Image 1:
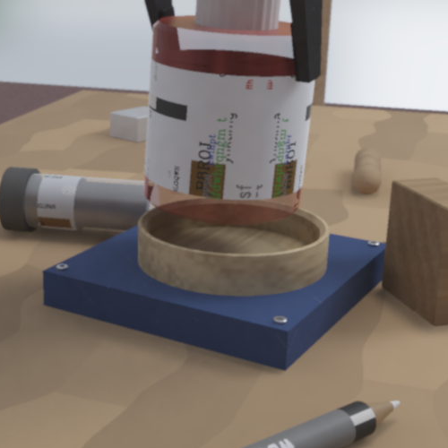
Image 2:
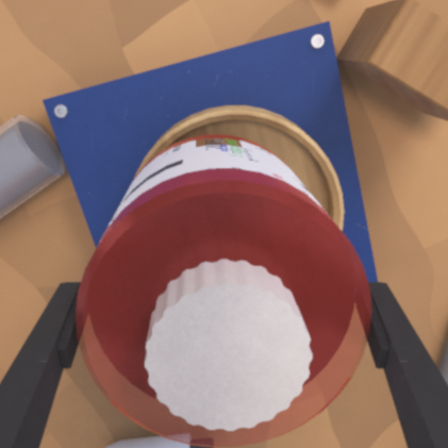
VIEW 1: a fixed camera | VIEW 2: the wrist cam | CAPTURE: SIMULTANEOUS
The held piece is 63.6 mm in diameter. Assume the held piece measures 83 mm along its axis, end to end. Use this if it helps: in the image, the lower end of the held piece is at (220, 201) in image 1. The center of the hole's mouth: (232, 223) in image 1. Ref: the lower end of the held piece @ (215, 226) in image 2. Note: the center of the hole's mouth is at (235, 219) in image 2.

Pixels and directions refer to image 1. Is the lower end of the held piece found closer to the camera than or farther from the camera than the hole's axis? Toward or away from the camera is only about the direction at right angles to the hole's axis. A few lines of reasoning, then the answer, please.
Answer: Image 1: leading end at (220, 201), hole at (232, 223)
Image 2: leading end at (215, 226), hole at (235, 219)
Let g be the gap along the axis, d the offset away from image 1's camera, and s the offset to the right in image 1
s ≈ -5.3 mm
In image 1 it looks 8.9 mm out along the axis: 0.95 g + 0.3 d = 8.9
In image 2 it looks 1.9 mm out along the axis: 0.31 g - 0.76 d - 0.57 s = 1.9
Solving: g = 7.9 mm, d = 4.7 mm
So: Farther
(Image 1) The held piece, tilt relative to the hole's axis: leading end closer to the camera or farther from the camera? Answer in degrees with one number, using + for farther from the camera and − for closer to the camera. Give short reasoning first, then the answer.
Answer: If it were straight, the held piece would be seen about 74° from end-on
It's seen about 73° from end-on
Its back end leans 74 - 73 = 1° closer to the camera, so its leading end points farther from the camera
So: 1
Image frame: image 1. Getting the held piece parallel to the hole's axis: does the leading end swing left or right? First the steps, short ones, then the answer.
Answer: Leading end at (220, 201)
50 mm back along its center line: (231, 79)
If it were straight, that would be at (225, 78)
The difference has a component of 6.0 px right
At about 2.57 px/mm, that's 6.0 / 2.57 = 2.3 mm
Its back end leans asin(2.3 / 50) = 3° that way, so its leading end points left
So: Right
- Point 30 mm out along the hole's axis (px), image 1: (235, 151)
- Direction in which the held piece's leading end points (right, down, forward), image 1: [-0.05, 0.94, 0.34]
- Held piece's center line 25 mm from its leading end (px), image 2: (218, 252)
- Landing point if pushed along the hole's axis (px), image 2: (216, 219)
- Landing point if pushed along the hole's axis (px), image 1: (220, 219)
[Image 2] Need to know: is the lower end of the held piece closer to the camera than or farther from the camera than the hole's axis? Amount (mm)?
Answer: 0.2 mm closer
